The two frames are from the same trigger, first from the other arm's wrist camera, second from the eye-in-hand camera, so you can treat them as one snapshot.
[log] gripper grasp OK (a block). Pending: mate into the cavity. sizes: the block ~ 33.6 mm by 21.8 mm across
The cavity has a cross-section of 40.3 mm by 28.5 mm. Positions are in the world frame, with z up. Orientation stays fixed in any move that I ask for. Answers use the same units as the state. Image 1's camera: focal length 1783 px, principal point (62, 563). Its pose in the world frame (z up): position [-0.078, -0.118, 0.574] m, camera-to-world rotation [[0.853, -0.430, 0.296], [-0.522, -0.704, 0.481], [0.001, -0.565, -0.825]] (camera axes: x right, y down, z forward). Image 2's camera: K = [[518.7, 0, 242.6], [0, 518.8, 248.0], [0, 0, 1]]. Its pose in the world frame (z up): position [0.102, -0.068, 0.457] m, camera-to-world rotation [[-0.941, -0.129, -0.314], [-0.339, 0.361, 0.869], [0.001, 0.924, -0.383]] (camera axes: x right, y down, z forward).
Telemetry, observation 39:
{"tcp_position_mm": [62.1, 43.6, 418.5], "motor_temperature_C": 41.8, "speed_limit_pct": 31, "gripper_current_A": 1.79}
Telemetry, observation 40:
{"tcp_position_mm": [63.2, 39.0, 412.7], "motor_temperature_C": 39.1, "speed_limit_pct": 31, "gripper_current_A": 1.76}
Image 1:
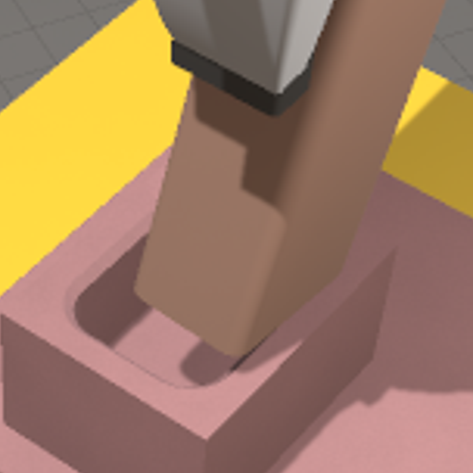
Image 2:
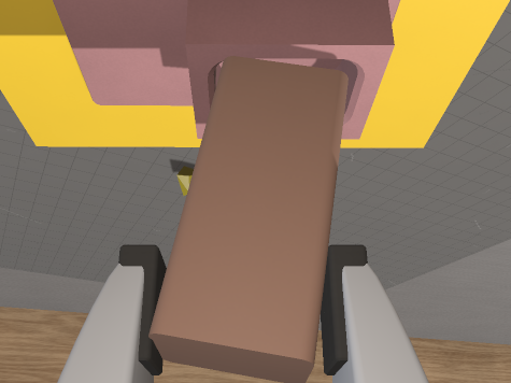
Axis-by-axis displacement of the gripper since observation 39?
[1.1, -4.6, -5.8]
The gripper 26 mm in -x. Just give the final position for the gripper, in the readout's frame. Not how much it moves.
[37.2, 39.0, 412.7]
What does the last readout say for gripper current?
1.76 A
